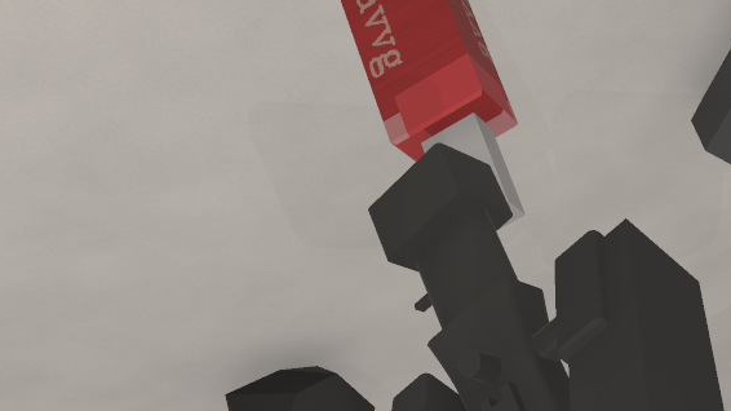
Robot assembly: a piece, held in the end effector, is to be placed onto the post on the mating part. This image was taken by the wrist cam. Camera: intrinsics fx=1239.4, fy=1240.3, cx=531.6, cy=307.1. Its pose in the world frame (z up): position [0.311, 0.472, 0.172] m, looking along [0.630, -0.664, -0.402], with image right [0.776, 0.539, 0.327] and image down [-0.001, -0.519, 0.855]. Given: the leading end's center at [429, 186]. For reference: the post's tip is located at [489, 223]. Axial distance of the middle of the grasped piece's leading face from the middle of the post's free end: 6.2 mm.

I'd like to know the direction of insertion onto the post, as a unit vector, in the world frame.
[0.00, 0.00, -1.00]
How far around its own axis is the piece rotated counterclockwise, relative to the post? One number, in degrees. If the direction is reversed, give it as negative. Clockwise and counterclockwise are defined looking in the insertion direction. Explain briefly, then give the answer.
Across its leading end, its midline runs from [394, 219] to [465, 152]
Matched to the post, that would run from [385, 215] to [472, 157]
So it's rolled about 14° counterclockwise
Final answer: 14
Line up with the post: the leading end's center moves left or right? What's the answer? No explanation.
right
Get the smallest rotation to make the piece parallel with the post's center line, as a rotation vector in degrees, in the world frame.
[7, 3, 0]
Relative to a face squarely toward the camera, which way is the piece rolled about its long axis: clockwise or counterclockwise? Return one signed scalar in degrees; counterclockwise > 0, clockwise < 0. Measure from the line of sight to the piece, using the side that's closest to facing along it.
31
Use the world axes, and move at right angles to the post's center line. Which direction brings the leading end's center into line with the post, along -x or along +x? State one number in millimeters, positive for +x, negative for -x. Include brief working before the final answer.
Move right ≈ 6.7 mm, along [0.74, 0.67, 0.00]
Move to the far side ≈ 27.9 mm, along [0.67, -0.74, 0.00]
x: 6.7 × 0.74 + 27.9 × 0.67 = 23.7 mm
Final answer: 23.7
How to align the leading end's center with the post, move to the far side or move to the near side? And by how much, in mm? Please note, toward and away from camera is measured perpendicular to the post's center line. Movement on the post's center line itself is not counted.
far side, 27.9 mm
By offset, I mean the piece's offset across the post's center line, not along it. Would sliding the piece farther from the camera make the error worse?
No
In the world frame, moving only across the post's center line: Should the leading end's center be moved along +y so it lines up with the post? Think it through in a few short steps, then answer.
Move right ≈ 6.7 mm, along [0.74, 0.67, 0.00]
Move to the far side ≈ 27.9 mm, along [0.67, -0.74, 0.00]
y: 6.7 × 0.67 + 27.9 × -0.74 = -16.2 mm
Final answer: no
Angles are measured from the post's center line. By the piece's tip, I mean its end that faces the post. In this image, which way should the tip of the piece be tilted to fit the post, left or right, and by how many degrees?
Right, 3 degrees
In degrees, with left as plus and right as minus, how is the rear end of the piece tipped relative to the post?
-3°
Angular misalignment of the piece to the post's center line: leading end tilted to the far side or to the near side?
far side
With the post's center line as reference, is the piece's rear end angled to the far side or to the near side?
near side
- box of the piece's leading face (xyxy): [365, 139, 492, 230]
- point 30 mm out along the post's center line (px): [551, 385]
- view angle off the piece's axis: 52°
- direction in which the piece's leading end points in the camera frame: [-0.36, -0.78, 0.51]
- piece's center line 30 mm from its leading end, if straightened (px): [496, 374]
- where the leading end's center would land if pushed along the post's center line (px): [416, 151]
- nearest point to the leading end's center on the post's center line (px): [501, 254]
